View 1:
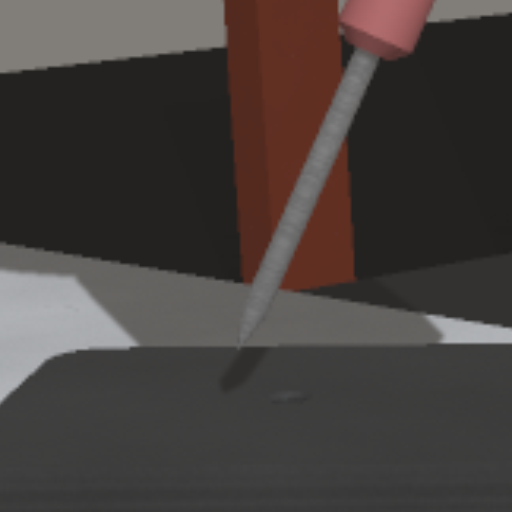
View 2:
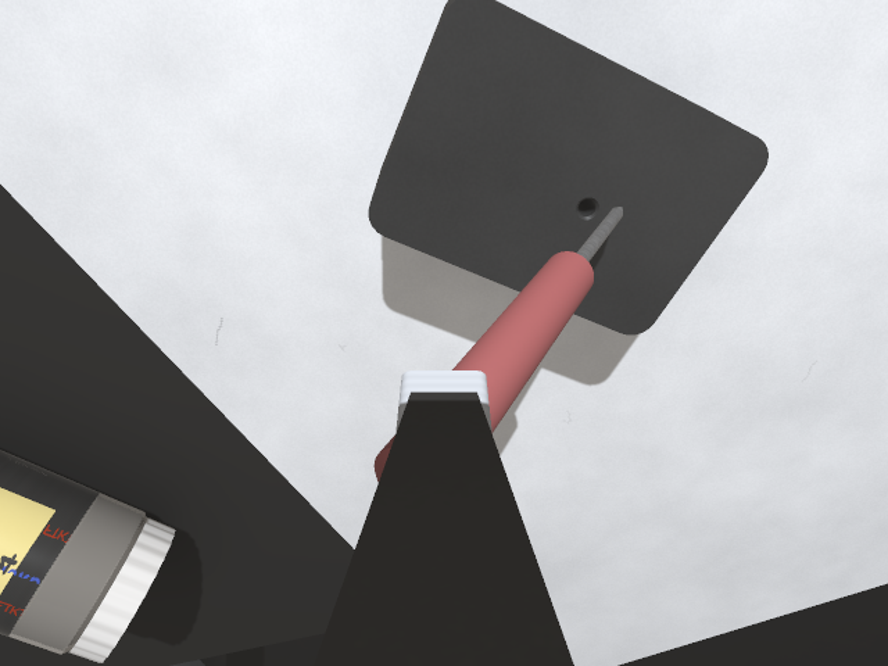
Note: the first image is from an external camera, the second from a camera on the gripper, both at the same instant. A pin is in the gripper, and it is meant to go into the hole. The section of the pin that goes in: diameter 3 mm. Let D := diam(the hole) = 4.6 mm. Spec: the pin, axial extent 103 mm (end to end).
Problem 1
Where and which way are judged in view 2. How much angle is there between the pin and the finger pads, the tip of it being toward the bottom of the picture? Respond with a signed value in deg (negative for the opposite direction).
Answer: -1
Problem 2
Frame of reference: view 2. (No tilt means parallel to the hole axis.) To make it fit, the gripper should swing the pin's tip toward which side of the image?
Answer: Left
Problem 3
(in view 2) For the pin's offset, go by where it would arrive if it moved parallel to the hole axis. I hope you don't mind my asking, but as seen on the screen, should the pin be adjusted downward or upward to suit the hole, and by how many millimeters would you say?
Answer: Downward, 3 mm
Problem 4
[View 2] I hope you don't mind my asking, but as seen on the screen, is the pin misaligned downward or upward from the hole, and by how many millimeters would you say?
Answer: Upward, 3 mm
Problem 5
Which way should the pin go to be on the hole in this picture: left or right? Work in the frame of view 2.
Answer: left
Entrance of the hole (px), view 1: [288, 397]
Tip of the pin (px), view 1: [238, 347]
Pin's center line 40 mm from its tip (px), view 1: [372, 42]
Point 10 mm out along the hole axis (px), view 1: [283, 317]
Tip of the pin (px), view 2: [621, 207]
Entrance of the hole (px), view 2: [587, 208]
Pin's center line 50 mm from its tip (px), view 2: [553, 295]
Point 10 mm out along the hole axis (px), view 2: [596, 223]
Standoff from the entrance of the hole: 8 mm
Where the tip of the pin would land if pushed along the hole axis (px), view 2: [613, 197]
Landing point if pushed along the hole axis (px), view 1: [242, 408]
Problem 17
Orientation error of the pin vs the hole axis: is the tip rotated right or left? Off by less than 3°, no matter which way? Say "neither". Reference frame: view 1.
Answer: Left
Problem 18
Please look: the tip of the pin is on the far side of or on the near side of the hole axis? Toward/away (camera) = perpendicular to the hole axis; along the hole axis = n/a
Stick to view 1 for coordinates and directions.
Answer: Near side
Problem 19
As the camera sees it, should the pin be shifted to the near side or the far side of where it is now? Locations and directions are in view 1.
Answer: the far side
